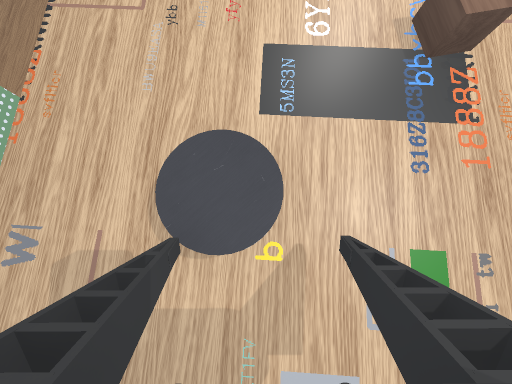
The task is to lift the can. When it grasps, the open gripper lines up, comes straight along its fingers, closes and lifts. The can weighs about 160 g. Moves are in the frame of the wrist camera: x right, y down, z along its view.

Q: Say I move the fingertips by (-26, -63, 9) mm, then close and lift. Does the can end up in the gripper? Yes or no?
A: No
